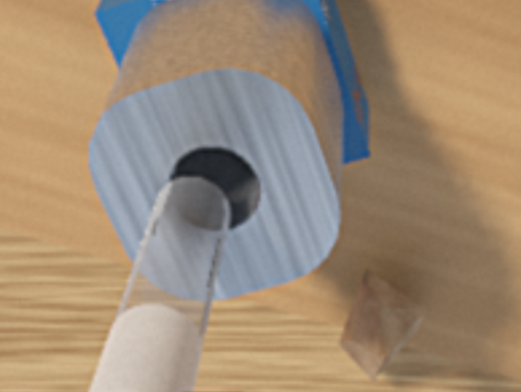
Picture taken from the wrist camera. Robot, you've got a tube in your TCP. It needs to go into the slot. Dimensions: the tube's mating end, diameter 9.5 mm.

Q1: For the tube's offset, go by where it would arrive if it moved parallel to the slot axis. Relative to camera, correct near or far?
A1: Near

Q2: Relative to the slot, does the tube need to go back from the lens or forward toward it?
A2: Forward toward the lens, 3.2 mm.

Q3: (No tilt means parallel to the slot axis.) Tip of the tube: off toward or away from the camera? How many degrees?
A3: Away, 4°

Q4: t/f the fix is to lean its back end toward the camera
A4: false

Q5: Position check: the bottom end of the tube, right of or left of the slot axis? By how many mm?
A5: 2.1 mm left

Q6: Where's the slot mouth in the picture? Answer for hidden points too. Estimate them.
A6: [214, 189]

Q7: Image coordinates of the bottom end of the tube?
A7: [193, 209]

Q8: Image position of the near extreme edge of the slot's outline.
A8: [223, 150]

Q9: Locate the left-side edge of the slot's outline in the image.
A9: [171, 178]

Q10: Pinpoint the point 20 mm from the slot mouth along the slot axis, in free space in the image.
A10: [198, 270]

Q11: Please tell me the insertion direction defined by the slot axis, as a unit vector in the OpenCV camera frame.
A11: [0.00, -0.64, 0.77]

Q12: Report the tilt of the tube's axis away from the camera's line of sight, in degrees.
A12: 25

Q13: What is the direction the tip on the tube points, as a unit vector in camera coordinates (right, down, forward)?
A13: [0.00, -0.59, 0.81]

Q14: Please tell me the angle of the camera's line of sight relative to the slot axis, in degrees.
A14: 27

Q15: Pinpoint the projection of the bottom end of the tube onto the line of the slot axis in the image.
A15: [214, 191]

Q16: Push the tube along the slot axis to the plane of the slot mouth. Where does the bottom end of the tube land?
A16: [194, 207]

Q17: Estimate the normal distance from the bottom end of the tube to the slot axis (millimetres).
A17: 3.8
